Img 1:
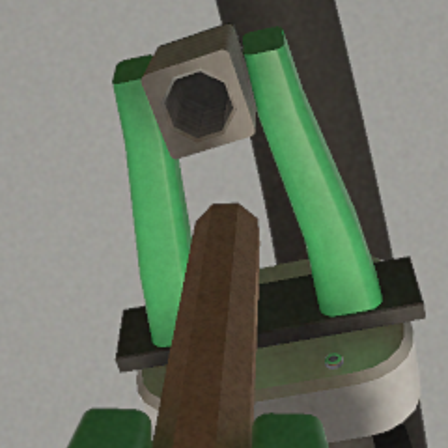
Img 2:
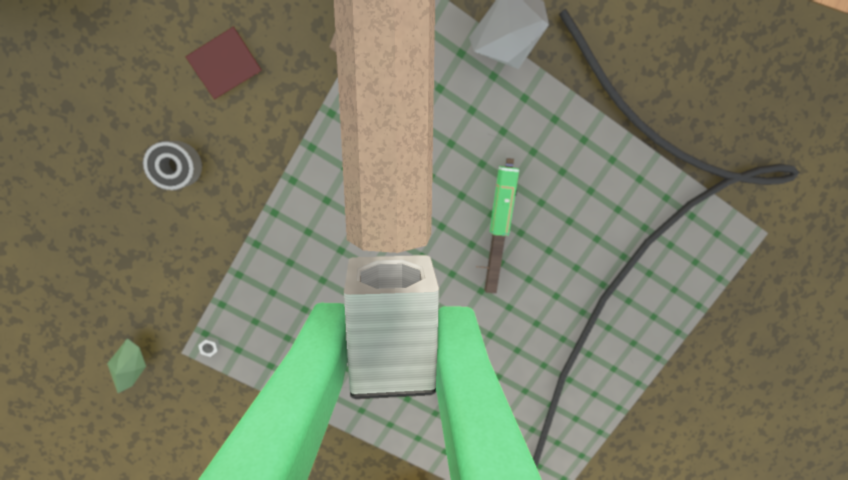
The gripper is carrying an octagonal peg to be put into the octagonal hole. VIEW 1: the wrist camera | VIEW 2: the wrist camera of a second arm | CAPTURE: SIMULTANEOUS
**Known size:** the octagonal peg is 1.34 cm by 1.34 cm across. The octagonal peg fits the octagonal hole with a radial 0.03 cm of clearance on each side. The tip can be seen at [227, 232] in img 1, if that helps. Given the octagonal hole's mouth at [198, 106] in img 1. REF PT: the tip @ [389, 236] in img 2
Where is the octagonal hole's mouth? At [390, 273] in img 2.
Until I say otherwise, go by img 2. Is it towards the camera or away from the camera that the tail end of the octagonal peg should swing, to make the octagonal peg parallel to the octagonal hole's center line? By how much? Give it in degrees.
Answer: 0°
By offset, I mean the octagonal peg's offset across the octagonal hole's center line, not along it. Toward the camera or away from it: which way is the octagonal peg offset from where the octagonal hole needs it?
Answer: Toward
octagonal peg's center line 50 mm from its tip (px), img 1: [212, 364]
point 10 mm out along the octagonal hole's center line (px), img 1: [195, 120]
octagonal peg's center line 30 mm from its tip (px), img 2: [386, 45]
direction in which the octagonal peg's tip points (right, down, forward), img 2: [-0.01, 0.94, 0.35]
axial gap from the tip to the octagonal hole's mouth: 17 mm
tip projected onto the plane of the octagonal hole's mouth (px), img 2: [391, 326]
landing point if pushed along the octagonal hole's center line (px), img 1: [231, 199]
